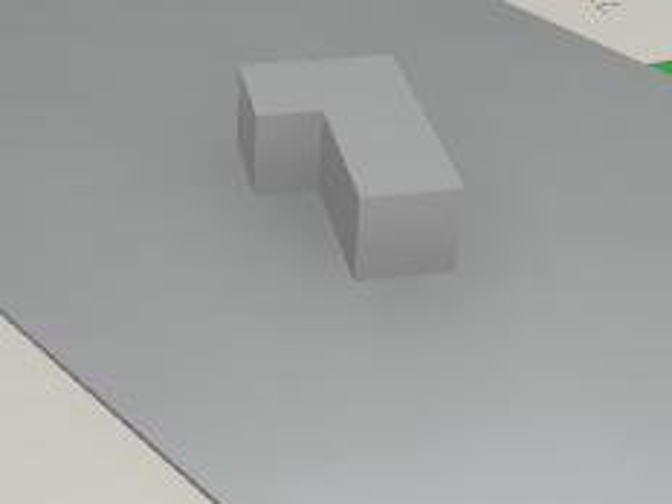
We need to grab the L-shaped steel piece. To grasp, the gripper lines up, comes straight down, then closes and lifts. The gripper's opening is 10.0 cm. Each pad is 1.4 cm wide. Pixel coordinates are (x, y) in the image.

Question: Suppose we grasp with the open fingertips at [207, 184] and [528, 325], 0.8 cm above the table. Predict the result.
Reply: It slips out as the fingers close.
